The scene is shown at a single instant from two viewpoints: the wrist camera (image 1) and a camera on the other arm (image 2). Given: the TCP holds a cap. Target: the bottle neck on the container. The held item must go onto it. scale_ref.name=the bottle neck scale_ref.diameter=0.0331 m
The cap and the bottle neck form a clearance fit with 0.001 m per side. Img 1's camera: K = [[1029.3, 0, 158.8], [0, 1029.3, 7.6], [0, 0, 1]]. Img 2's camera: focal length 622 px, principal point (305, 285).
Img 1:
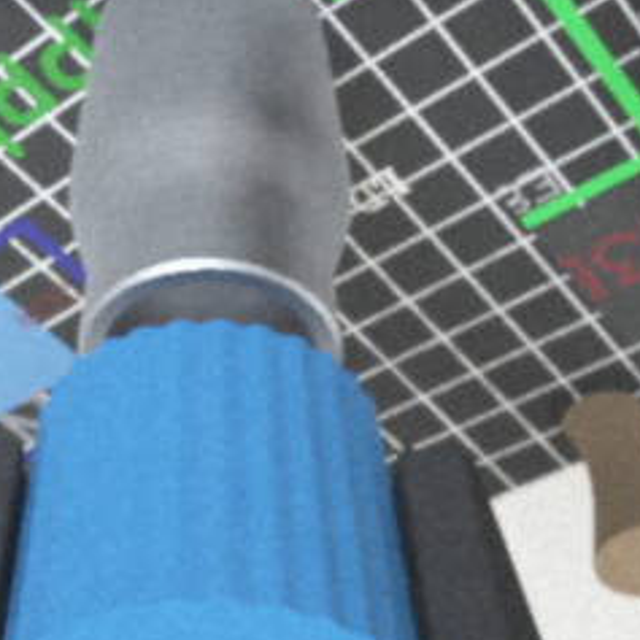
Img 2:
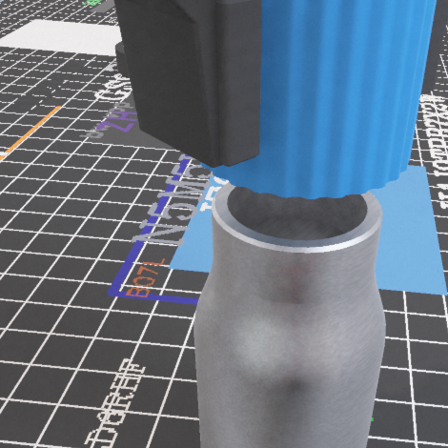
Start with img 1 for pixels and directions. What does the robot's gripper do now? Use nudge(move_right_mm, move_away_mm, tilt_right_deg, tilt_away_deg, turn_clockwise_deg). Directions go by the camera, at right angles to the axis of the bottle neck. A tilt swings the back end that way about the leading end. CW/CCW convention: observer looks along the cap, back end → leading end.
nudge(0.2, 0.1, 0, 0, 0)
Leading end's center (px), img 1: (207, 440)
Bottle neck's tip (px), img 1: (209, 361)
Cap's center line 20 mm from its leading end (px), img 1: (209, 617)
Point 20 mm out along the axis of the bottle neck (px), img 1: (209, 509)
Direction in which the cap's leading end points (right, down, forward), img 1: [0.03, -0.50, 0.86]
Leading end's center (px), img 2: (302, 147)
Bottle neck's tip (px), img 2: (297, 203)
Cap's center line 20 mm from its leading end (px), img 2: (308, 32)
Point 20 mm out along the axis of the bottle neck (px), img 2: (303, 101)
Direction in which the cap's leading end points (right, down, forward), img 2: [-0.05, 0.80, 0.59]
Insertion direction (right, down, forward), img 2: [-0.06, 0.81, 0.59]
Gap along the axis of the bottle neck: 11.5 mm
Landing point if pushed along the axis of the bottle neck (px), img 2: (298, 202)
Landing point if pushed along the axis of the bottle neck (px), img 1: (207, 360)
